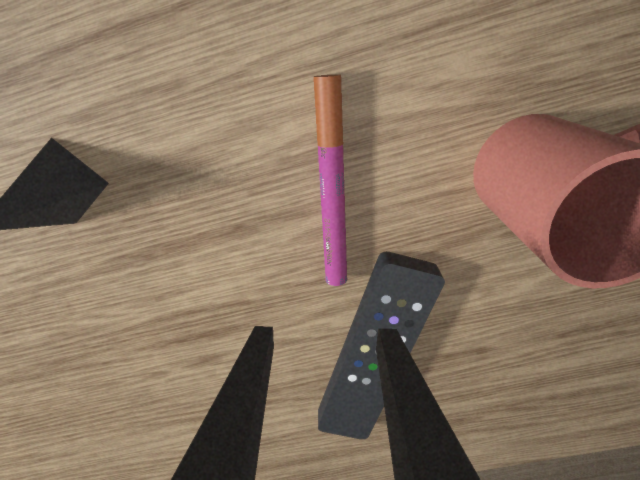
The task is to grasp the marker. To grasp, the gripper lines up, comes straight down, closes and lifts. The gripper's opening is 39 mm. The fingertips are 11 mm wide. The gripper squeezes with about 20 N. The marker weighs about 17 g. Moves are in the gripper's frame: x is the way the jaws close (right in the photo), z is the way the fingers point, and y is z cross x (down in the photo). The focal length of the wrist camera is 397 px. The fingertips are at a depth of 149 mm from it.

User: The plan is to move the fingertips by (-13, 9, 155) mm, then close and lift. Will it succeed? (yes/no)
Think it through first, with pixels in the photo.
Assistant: Open fingertips: (279, 206) and (332, 207)
Their height above the table: -14 mm
Way in: a finger hits the marker at (334, 230).
Answer: no
